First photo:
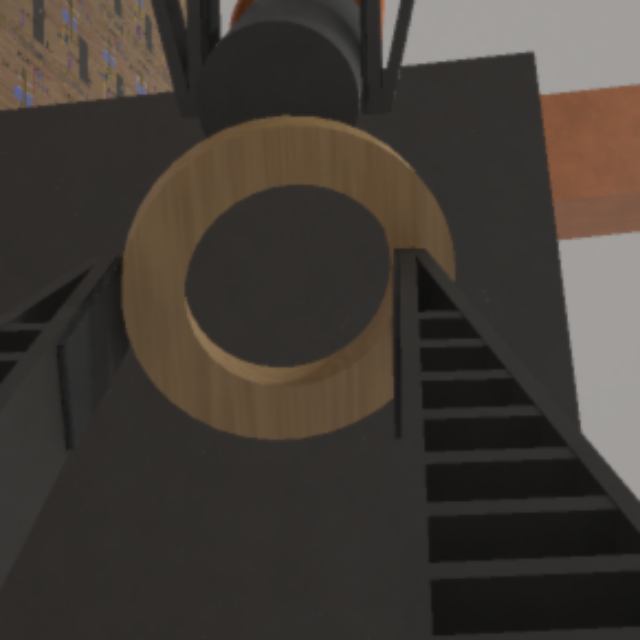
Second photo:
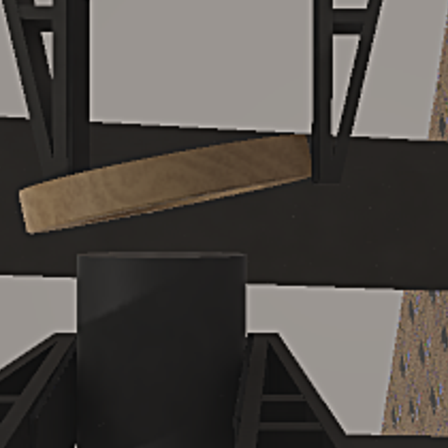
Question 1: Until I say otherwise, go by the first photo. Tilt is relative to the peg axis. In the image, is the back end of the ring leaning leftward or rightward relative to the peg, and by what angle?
Rightward, 11°
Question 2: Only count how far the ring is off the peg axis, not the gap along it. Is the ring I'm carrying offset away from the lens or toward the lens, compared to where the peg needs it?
It's offset away from the lens.
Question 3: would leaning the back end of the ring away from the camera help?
yes
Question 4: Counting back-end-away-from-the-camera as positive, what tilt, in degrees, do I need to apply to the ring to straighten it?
4 degrees
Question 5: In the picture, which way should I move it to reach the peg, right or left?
left
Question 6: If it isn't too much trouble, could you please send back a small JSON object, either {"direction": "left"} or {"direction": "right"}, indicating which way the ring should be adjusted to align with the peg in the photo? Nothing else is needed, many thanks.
{"direction": "left"}
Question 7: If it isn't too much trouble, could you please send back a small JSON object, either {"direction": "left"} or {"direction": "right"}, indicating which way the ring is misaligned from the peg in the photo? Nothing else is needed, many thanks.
{"direction": "right"}
